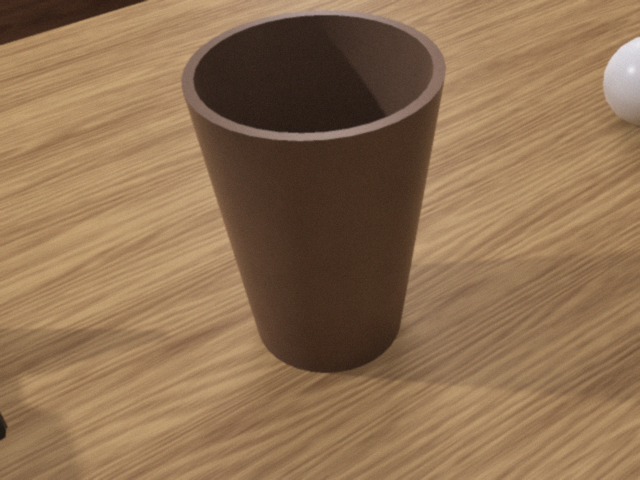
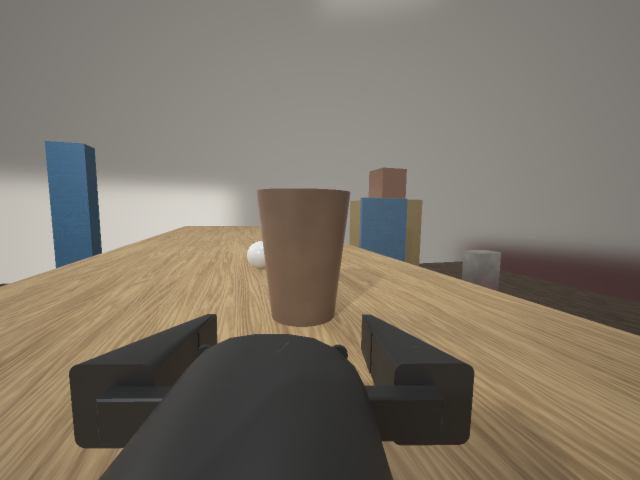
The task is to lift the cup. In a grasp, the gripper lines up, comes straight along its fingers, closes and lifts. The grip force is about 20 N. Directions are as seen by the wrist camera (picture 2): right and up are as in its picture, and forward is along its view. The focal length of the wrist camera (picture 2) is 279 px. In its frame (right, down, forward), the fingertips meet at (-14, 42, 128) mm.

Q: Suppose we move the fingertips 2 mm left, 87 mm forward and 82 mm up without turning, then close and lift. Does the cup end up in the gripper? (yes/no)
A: no

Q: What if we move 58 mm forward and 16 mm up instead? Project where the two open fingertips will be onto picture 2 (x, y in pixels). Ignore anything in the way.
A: (249, 279) and (348, 280)

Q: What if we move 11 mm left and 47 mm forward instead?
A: (227, 306) and (332, 307)
